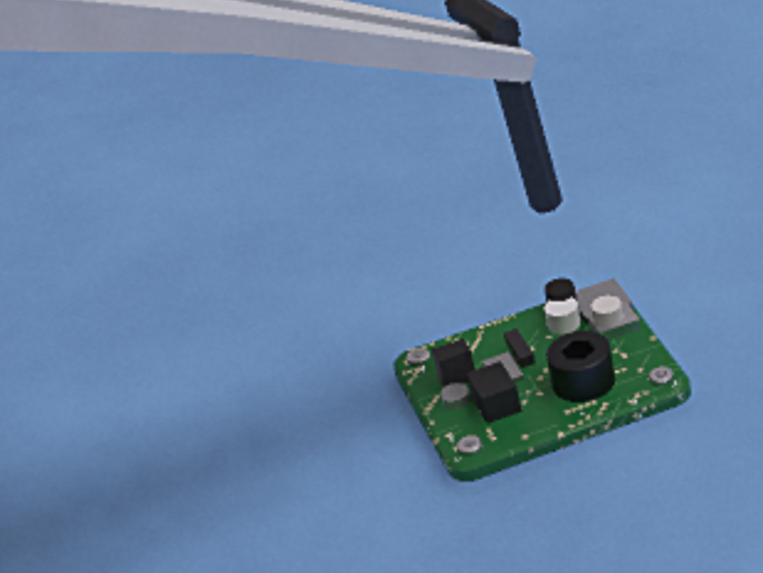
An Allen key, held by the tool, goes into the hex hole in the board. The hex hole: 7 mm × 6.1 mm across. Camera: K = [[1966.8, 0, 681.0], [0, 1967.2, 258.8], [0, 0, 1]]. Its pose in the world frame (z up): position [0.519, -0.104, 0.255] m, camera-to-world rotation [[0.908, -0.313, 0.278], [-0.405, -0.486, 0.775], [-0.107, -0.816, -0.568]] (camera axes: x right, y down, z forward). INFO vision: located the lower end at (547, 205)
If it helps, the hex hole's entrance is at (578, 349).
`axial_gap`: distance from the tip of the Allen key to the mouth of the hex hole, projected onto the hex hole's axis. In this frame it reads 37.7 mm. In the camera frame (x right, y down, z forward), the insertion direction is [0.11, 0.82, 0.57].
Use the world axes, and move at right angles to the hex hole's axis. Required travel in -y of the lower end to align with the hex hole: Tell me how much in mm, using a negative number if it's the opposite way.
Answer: -3
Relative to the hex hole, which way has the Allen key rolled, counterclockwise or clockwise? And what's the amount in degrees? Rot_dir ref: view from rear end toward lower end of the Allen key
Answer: Can't tell exactly from this view: probably between 16.0° clockwise and 15.0° counterclockwise. I'd look again from closer, or from another side.
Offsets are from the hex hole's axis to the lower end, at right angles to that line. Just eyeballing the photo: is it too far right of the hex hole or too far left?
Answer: It's too far left.
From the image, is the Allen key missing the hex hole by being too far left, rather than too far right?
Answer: Yes
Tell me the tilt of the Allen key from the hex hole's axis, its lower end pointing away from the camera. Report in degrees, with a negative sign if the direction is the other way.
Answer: 1.6
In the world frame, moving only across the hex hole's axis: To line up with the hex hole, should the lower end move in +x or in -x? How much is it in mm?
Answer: +x, 2 mm
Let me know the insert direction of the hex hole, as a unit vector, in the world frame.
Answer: [0.00, 0.00, -1.00]
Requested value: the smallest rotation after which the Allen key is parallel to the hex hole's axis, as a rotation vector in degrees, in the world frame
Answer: [0, 5, 0]
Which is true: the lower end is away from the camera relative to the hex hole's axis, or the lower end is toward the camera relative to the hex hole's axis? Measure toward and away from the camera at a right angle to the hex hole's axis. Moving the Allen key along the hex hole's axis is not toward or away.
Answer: toward
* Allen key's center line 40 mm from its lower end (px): (497, 28)
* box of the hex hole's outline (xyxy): [562, 339, 594, 358]
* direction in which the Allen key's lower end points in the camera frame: [0.18, 0.78, 0.59]
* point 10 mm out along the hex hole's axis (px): (571, 309)
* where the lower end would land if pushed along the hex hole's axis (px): (573, 359)
